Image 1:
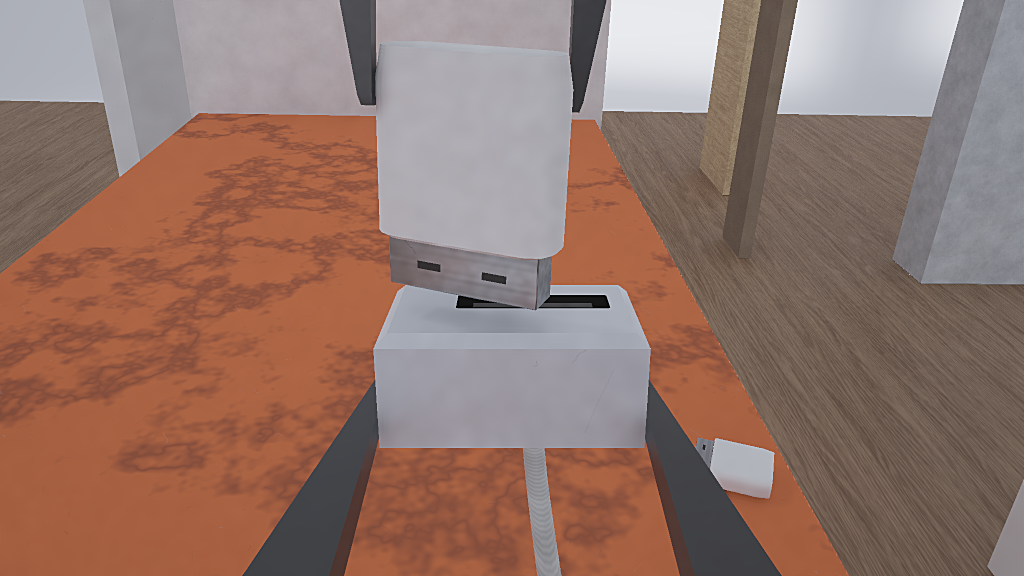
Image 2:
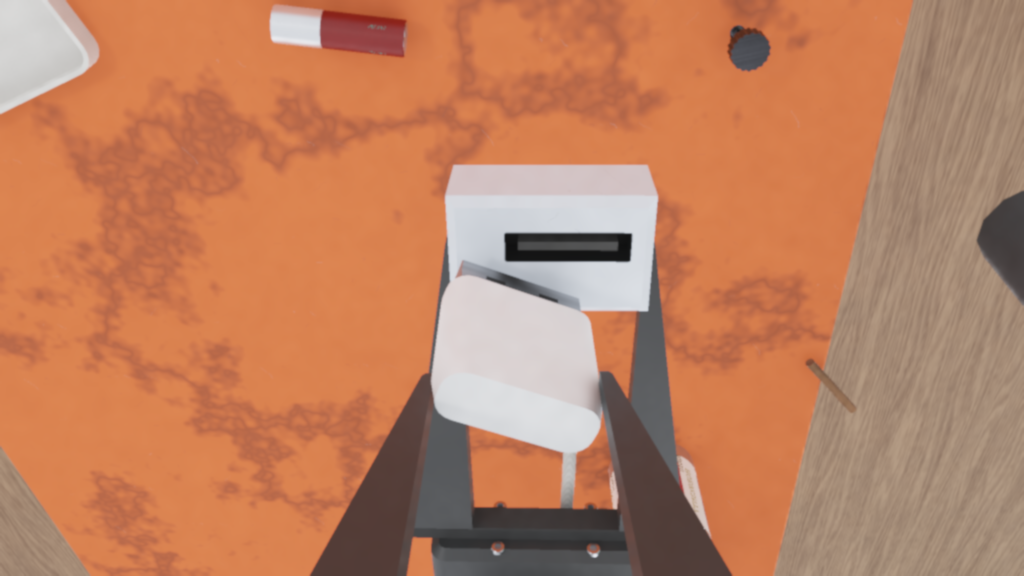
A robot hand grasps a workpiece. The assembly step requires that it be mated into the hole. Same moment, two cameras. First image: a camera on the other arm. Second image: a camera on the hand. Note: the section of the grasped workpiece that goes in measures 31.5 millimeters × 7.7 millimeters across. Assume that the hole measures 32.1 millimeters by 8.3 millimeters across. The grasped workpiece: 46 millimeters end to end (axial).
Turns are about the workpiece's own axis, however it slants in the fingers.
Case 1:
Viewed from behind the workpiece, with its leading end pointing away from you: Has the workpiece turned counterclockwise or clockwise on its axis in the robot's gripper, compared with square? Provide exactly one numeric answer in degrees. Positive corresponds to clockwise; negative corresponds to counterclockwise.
22.4
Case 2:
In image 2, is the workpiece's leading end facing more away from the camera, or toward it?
away
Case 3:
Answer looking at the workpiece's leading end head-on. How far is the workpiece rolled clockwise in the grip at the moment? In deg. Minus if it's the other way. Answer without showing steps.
-22.4
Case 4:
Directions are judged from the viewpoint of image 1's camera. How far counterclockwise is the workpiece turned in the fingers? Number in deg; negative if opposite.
-22.4
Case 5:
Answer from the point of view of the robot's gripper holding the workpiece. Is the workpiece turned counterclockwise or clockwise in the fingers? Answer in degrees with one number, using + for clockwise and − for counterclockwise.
22.4
